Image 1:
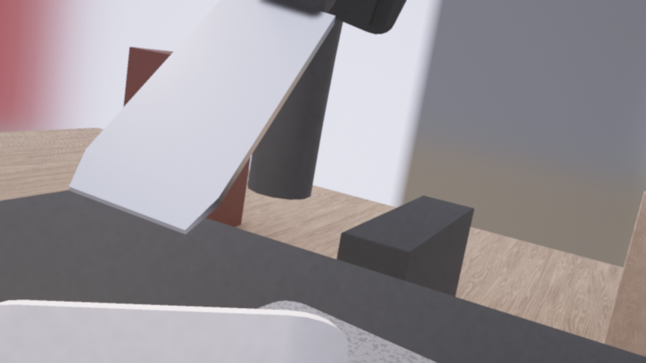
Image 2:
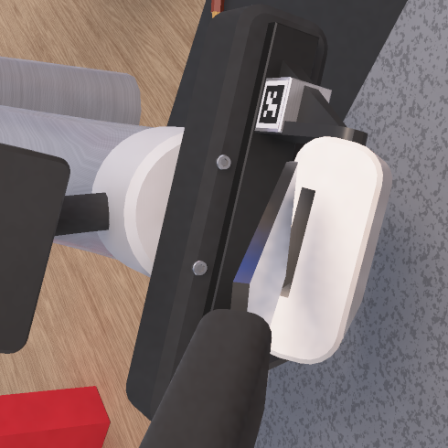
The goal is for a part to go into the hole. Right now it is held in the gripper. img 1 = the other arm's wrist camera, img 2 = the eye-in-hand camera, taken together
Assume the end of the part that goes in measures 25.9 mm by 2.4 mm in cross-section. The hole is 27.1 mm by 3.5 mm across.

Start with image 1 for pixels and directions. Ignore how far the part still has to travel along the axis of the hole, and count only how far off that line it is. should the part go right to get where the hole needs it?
yes
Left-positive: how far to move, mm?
-8.6 mm
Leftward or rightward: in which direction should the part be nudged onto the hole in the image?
Rightward
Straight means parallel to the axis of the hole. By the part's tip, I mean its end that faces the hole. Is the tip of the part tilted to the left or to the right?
The tip is tilted to the left.
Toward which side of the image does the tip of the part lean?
Left
